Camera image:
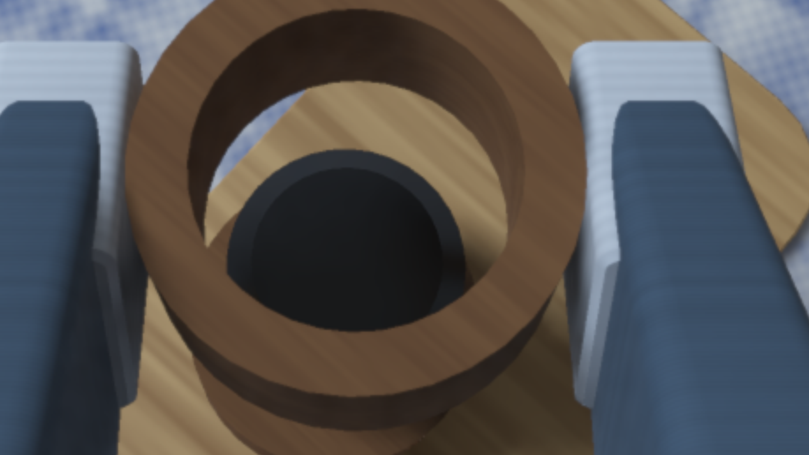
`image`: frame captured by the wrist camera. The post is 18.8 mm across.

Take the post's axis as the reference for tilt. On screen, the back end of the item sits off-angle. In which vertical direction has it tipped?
Up
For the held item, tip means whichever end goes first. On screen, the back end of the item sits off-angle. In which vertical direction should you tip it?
Down
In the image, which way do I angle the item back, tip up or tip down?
Tip up
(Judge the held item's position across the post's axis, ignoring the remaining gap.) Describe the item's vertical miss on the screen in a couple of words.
Too far down
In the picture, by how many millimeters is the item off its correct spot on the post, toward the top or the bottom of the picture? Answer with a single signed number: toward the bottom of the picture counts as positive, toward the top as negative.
+0.8 mm
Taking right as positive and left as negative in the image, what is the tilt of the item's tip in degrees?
2.5°
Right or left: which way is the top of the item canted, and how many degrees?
Left, 2.5 degrees
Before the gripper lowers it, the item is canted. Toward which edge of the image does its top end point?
Left
